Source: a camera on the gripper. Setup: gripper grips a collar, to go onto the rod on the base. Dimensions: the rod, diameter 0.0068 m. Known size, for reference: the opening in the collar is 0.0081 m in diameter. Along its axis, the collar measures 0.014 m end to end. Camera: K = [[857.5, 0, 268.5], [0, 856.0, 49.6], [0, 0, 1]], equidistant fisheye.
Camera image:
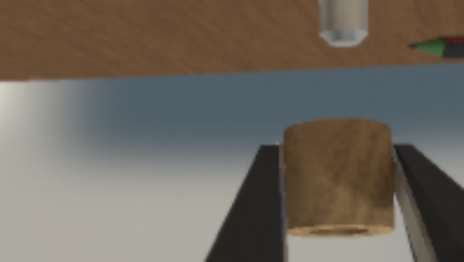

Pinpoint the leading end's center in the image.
[337, 130]
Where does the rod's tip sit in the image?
[344, 43]
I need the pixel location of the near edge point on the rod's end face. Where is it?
[344, 40]
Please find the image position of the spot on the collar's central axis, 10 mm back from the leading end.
[338, 201]
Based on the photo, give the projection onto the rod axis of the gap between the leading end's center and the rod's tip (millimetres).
11.8 mm
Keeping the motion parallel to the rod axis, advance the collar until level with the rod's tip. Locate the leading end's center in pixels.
[336, 48]
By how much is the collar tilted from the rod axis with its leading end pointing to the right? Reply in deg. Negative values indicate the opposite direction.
-0.8
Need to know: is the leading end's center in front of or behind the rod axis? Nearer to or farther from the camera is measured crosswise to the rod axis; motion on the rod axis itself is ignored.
behind
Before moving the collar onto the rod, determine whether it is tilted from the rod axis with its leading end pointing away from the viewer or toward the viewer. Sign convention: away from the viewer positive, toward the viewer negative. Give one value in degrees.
7.3
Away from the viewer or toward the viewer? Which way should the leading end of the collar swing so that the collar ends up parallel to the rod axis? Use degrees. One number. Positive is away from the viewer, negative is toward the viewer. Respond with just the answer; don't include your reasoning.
-7.3
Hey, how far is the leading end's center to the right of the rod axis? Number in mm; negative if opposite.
-1.1
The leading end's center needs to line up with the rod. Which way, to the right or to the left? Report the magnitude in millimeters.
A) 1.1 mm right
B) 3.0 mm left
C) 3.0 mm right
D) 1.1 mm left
A
